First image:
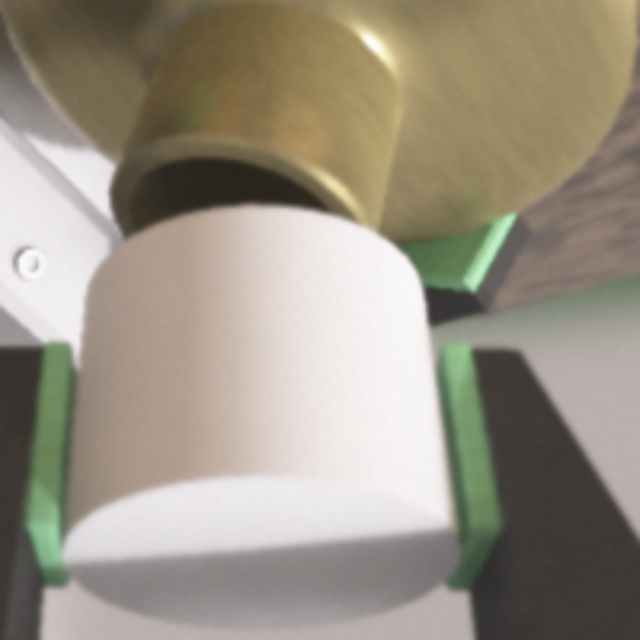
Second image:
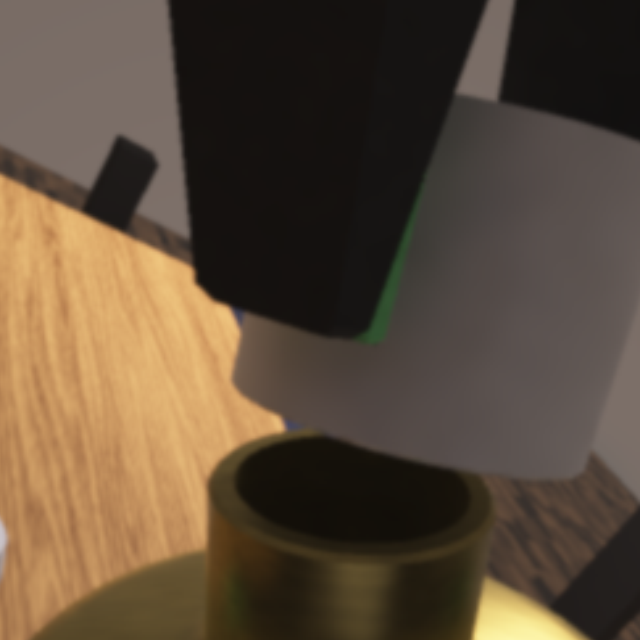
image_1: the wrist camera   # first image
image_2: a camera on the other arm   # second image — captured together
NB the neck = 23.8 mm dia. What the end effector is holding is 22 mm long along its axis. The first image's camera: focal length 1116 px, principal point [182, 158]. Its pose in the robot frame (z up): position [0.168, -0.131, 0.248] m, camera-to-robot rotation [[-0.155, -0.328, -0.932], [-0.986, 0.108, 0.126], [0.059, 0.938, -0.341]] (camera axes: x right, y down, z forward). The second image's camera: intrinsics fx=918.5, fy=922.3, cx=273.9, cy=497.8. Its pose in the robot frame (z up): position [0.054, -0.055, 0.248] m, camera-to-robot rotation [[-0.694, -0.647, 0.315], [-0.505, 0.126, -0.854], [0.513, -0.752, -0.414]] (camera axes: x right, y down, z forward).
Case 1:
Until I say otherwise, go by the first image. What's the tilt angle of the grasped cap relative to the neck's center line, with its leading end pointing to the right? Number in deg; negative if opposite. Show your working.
Leading end at [251, 308]
20 mm back along its center line: [258, 537]
If it were straight, that would be at [190, 528]
The difference has a component of 68.6 px to the right
At about 13.65 px/mm, that's 68.6 / 13.65 = 5.0 mm
Its tail end leans asin(5.0 / 20) = 14° that way, so its leading end points to the left
=> -14
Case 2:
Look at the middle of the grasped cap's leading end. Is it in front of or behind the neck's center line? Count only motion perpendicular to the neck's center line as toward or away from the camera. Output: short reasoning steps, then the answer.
The first image: leading end at [251, 308], neck at [235, 232]
The second image: leading end at [404, 420], neck at [351, 483]
Let g be the gap along the axis, d the offset away from the first image's camera, and s the offset to the right in the first image
s ≈ 3.1 mm
In the first image it looks 5.8 mm out along the axis: 0.8 g + 0.59 d - 0.01 s = 5.8
In the second image it looks 5.4 mm out along the axis: 0.9 g - 0.3 d + 0.33 s = 5.4
Solving: g = 5.6 mm, d = 2.3 mm
=> Behind
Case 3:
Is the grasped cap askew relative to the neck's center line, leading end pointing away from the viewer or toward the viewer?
Away
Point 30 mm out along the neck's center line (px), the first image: [135, 561]
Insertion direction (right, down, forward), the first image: [0.27, -0.73, 0.63]
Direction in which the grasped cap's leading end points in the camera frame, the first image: [0.01, -0.76, 0.66]
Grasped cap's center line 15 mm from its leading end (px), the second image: [455, 229]
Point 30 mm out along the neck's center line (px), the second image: [391, 84]
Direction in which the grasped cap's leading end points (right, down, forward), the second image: [-0.22, 0.93, 0.28]
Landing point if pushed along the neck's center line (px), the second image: [396, 483]
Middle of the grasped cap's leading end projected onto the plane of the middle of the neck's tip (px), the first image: [265, 256]
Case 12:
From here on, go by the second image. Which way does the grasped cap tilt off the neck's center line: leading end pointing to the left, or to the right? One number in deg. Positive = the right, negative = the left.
-8
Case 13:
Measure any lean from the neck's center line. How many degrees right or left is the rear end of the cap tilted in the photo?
8° right.
